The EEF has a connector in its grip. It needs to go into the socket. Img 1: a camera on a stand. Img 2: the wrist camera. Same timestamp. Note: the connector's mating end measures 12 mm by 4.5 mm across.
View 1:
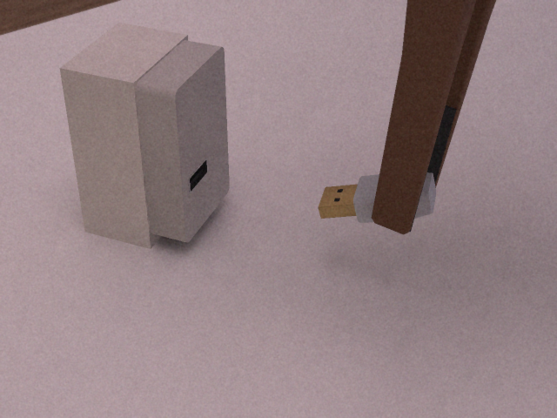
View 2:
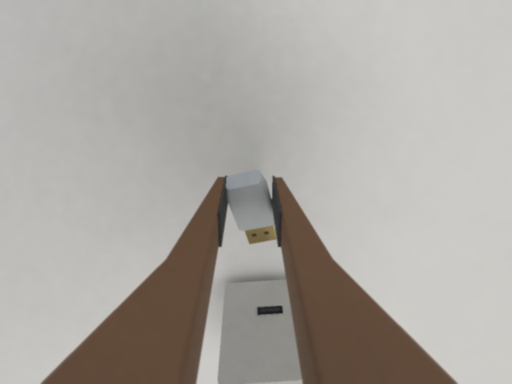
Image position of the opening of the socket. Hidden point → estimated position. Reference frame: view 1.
[198, 175]

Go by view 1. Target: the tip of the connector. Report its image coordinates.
[322, 202]

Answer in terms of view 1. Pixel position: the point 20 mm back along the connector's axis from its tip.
[384, 197]

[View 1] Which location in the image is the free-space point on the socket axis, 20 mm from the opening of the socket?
[253, 188]

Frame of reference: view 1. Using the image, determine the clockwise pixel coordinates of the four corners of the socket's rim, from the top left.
[206, 159], [207, 172], [190, 191], [189, 178]

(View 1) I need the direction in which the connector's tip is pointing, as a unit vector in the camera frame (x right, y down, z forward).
[-0.94, 0.08, 0.33]

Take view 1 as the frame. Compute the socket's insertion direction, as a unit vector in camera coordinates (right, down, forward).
[-0.93, -0.22, 0.31]

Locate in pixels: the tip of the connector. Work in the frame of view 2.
[262, 238]

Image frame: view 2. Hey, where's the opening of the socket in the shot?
[269, 310]

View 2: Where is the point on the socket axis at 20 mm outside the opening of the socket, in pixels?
[267, 279]

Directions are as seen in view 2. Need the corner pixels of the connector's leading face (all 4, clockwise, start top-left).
[248, 236], [275, 231], [276, 239], [249, 244]

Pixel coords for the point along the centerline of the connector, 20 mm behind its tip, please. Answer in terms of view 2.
[252, 207]

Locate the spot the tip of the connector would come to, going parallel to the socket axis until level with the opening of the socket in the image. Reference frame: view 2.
[267, 310]

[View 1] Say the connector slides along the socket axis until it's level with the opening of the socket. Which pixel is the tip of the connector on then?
[199, 174]

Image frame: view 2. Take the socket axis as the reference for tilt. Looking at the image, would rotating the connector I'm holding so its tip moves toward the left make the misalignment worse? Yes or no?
No

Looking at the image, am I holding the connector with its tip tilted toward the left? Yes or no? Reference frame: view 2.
No

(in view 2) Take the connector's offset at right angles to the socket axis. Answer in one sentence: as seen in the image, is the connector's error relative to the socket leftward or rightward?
Its error is leftward.

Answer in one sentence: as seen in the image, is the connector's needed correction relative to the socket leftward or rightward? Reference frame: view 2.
Its needed correction is rightward.

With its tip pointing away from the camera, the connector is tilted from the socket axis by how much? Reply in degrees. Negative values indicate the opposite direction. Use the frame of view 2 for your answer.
15.0

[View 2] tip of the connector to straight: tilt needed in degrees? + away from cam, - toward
-15.0°
